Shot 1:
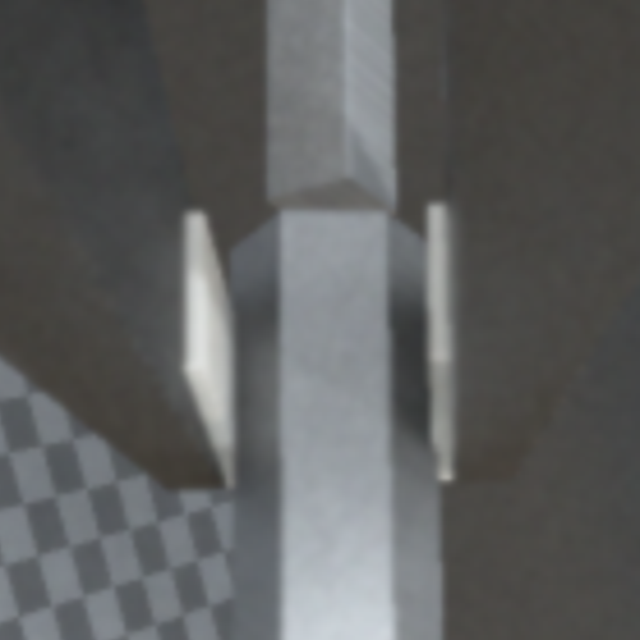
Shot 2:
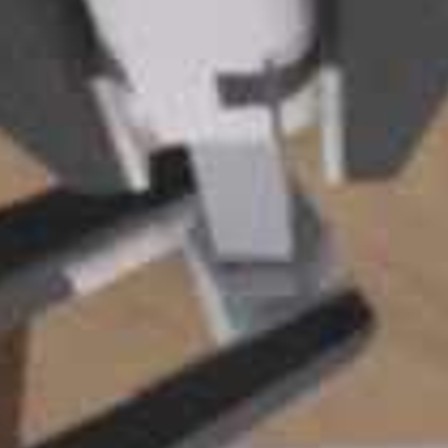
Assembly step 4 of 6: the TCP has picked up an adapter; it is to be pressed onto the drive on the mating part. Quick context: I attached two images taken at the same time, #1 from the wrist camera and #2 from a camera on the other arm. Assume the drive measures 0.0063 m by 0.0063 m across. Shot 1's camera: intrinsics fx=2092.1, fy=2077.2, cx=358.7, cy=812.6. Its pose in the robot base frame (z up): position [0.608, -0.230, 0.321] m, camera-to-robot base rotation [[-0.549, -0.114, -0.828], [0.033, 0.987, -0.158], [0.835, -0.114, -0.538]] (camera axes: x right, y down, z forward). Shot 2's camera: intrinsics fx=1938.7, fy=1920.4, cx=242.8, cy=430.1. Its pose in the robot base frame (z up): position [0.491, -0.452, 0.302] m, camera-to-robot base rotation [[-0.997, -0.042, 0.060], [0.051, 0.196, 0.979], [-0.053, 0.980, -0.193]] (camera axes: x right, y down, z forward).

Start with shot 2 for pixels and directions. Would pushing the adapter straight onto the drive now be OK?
Yes. It's lined up and straight, so push it straight on.
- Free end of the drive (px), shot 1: [332, 206]
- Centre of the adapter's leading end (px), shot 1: [332, 245]
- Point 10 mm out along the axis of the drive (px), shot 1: [334, 352]
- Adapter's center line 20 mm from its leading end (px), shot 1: [336, 542]
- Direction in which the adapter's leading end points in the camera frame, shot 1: [-0.01, -0.99, 0.14]
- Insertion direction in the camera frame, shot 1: [-0.01, -0.99, 0.14]
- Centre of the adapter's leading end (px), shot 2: [257, 233]
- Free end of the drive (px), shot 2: [254, 226]
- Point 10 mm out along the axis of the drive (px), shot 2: [260, 255]
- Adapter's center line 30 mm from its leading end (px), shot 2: [271, 312]
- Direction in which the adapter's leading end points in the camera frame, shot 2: [-0.05, -0.17, -0.98]
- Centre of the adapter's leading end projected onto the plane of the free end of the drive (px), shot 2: [255, 225]
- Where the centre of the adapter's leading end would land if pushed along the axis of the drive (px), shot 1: [332, 206]
